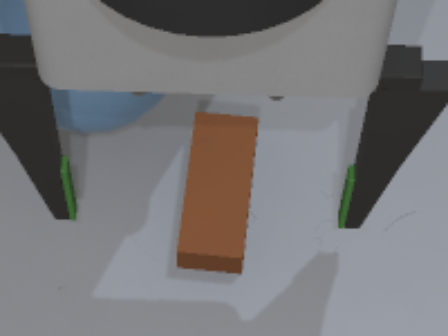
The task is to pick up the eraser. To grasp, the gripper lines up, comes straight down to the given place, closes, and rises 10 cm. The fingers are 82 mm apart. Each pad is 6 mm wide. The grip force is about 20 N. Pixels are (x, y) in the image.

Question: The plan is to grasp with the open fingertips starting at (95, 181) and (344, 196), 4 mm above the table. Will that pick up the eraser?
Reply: Yes.
